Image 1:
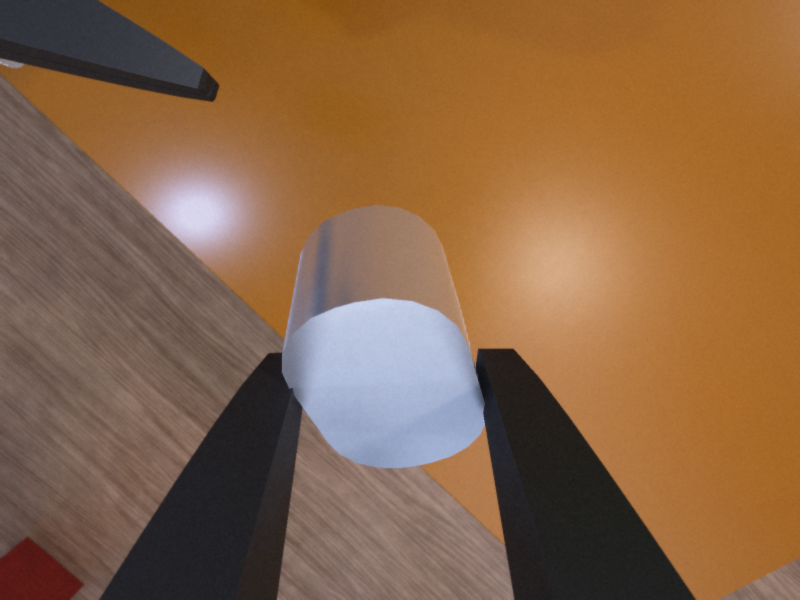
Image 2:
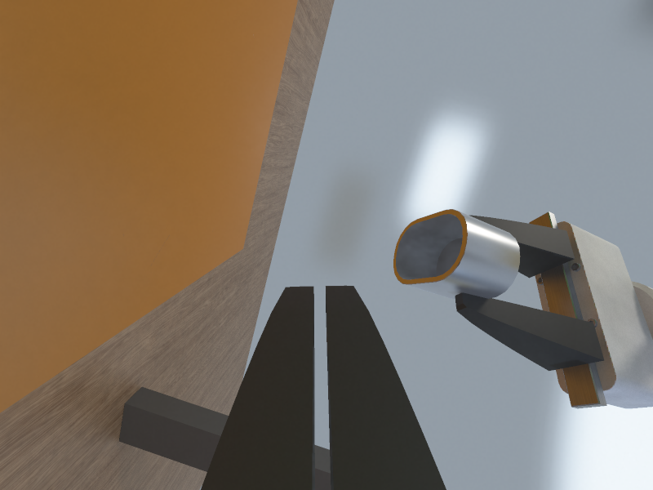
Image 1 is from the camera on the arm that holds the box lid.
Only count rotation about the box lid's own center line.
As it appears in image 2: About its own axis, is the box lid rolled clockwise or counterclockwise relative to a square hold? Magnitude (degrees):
clockwise, 17°
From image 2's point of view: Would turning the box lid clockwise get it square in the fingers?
no
